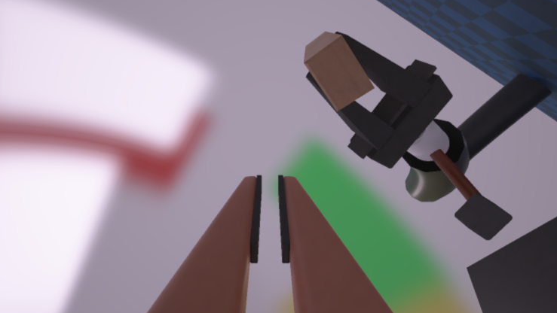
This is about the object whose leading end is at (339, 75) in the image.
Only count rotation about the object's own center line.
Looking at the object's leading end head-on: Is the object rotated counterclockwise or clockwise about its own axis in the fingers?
clockwise
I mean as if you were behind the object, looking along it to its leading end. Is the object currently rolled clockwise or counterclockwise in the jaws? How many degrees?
counterclockwise, 20°
